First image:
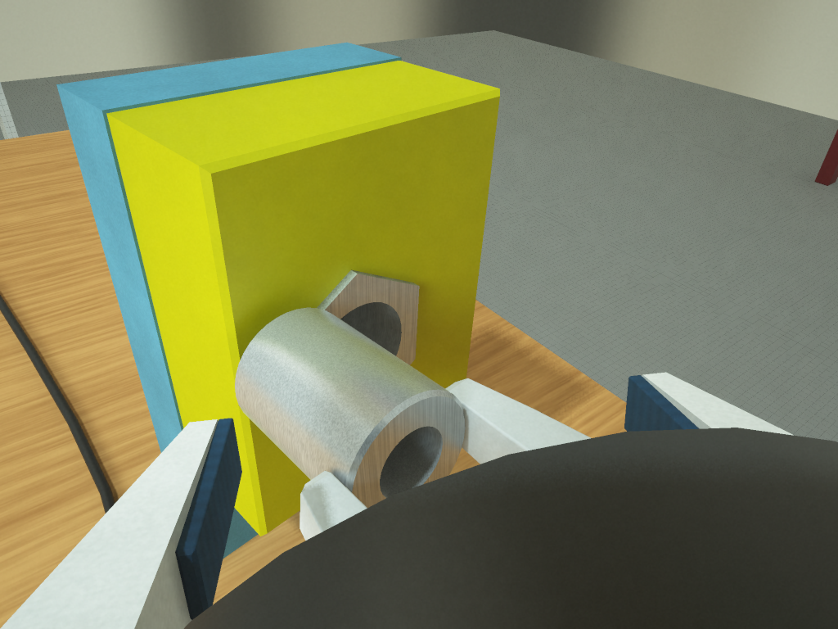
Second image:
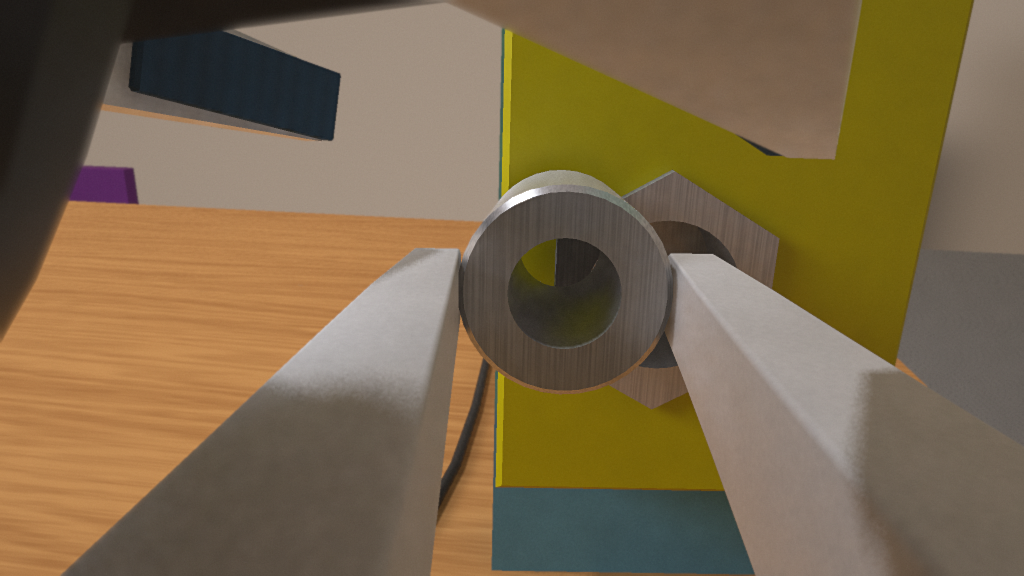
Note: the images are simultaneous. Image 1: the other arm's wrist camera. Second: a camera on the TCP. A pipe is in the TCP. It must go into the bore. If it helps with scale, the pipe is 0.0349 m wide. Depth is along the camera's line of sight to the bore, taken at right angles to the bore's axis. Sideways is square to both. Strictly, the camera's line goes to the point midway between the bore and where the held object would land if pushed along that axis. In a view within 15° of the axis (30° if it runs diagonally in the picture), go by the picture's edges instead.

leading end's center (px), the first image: [295, 367]
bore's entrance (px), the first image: [358, 356]
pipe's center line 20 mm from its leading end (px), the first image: [339, 403]
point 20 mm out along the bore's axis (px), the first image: [403, 389]
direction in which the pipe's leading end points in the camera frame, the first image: [-0.67, -0.38, 0.64]
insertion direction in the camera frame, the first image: [-0.71, -0.43, 0.55]
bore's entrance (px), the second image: [662, 297]
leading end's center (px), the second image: [559, 247]
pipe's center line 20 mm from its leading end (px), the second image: [561, 263]
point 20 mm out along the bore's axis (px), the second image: [683, 326]
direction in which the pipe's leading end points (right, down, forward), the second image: [0.06, -0.23, 0.97]
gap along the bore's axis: 4 mm
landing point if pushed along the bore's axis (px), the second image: [558, 243]
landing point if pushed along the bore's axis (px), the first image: [286, 360]
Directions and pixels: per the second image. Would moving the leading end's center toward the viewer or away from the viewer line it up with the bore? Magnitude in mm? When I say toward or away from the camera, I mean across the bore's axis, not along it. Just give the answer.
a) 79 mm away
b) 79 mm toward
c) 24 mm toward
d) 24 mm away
d
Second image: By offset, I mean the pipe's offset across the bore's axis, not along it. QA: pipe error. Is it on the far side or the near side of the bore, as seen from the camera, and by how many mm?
Near side, 24 mm
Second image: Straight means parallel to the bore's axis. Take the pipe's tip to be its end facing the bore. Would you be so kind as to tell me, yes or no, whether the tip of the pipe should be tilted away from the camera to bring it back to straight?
No
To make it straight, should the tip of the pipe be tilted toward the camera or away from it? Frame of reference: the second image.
The tip should be tilted 6° toward the camera.
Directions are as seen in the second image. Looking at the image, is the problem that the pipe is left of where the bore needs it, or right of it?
It's left of it.
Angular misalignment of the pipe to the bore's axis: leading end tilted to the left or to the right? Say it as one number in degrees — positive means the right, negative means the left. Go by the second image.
1
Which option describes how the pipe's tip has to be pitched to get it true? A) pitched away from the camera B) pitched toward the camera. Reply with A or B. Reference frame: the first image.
B
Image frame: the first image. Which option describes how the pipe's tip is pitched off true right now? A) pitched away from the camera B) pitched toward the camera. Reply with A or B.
A
